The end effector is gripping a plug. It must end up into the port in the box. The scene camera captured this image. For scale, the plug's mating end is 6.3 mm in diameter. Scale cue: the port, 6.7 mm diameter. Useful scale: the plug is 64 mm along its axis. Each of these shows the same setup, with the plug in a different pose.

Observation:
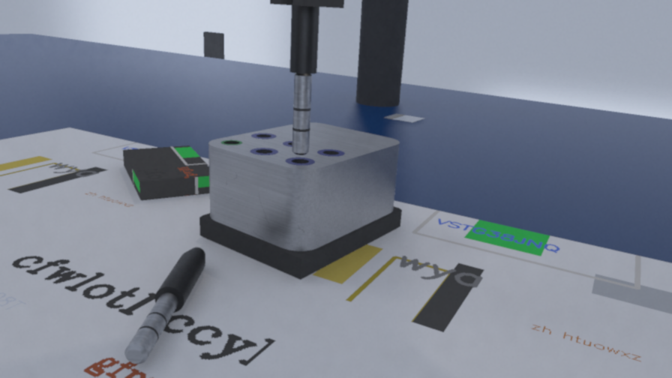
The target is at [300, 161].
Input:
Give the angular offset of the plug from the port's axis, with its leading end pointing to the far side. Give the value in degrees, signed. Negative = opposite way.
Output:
0.0

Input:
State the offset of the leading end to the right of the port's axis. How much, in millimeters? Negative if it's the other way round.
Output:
0.0

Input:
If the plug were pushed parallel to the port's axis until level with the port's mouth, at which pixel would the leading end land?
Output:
[300, 161]

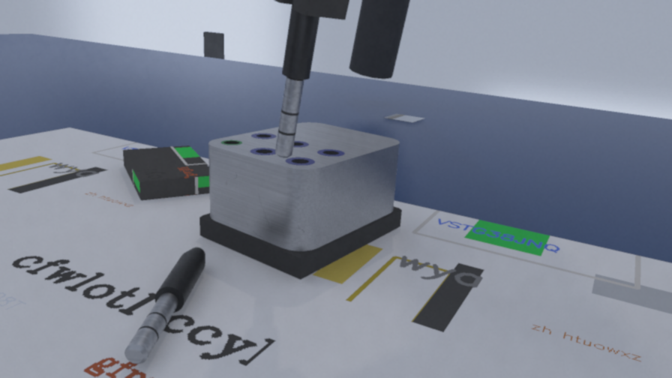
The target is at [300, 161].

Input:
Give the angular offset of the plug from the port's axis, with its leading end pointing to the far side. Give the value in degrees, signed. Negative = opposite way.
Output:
7.0

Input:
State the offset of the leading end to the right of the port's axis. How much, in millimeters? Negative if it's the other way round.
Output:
-6.3

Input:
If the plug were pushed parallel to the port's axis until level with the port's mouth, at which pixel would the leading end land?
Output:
[283, 163]

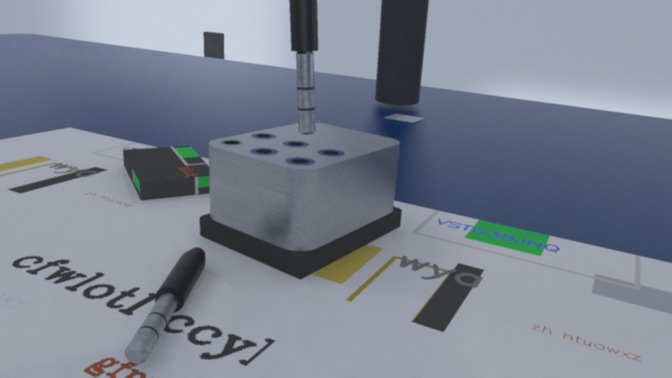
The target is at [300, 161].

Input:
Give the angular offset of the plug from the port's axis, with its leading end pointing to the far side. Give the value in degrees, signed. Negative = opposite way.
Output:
1.2

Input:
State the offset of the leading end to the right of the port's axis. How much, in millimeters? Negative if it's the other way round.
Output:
2.2

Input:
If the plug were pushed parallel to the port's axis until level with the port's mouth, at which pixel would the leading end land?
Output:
[306, 160]

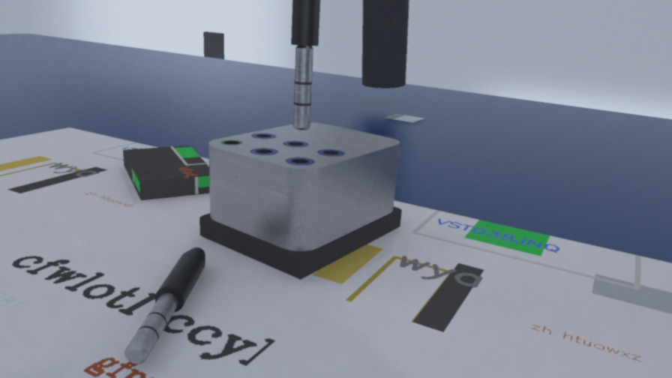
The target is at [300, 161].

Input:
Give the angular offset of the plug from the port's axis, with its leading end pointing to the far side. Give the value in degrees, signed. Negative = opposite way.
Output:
-0.3

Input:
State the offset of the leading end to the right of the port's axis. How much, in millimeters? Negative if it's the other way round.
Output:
0.1

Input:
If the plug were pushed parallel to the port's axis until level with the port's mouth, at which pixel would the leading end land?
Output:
[300, 161]

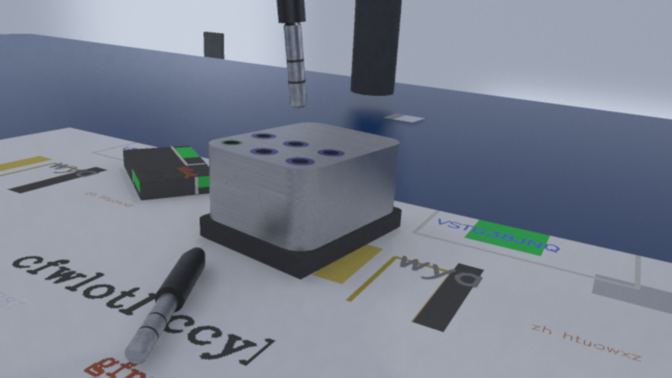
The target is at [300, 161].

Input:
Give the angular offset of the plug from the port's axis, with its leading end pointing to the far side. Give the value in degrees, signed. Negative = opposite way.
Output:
2.3

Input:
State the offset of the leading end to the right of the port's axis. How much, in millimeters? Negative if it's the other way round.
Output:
-1.1

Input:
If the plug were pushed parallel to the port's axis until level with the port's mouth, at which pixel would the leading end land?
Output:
[297, 159]

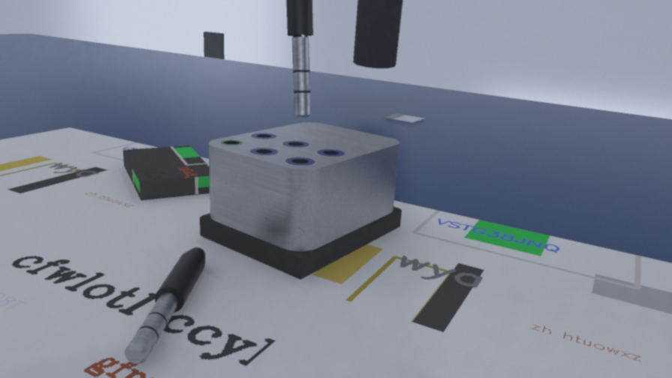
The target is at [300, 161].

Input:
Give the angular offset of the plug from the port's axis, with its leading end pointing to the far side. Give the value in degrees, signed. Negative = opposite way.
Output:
-8.0

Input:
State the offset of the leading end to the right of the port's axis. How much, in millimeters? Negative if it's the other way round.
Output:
0.4

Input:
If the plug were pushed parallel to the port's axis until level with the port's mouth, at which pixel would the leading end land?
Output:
[301, 156]

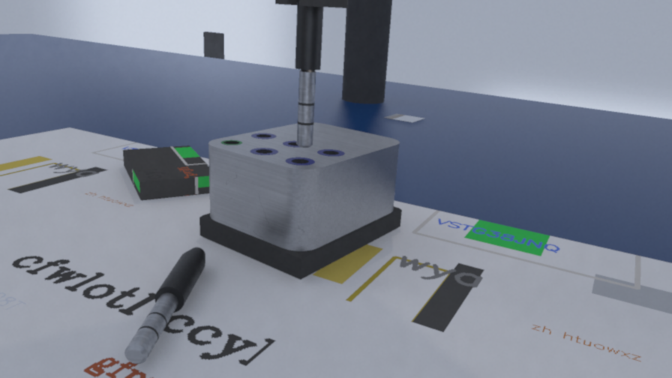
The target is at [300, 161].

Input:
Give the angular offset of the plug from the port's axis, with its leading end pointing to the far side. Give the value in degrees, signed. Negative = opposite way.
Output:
-0.5

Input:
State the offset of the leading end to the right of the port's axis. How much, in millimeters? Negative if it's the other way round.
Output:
1.5

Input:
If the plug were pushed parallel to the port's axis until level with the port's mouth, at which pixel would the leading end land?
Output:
[304, 153]

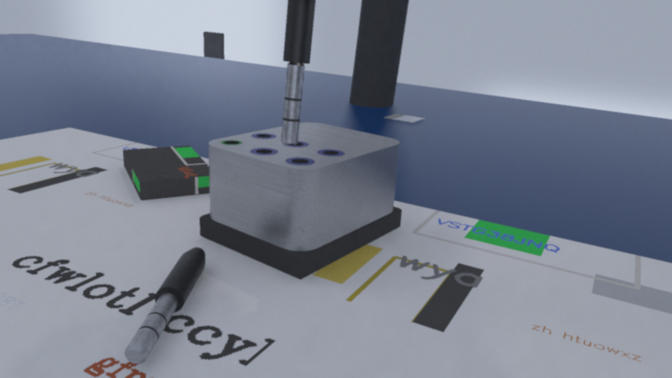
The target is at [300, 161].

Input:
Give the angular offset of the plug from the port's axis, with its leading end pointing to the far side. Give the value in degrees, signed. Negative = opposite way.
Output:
-2.7

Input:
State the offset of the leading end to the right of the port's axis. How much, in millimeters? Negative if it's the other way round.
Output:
-4.3

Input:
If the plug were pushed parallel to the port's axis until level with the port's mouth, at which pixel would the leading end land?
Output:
[288, 160]
